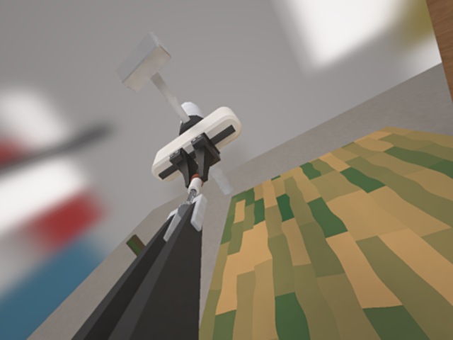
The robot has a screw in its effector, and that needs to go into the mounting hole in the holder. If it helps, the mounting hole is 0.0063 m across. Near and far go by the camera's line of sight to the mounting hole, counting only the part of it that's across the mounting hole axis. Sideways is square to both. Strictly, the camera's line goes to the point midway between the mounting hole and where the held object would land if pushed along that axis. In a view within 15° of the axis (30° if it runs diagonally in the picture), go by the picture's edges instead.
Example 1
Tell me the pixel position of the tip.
(192, 192)
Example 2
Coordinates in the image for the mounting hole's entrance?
(193, 191)
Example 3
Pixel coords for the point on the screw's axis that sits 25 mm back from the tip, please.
(188, 206)
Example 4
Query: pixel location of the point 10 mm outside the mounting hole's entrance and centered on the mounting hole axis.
(191, 196)
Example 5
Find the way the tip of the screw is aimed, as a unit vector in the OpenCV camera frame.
[-0.03, -0.30, 0.95]
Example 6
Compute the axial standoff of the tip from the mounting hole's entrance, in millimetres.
2.7 mm
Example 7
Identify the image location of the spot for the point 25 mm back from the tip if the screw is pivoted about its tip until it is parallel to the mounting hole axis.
(187, 207)
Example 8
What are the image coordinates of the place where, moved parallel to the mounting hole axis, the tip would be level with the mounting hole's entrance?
(193, 191)
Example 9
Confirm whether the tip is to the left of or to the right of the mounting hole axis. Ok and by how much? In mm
left, 0.1 mm
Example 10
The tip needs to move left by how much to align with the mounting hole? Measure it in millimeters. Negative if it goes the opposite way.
-0.1
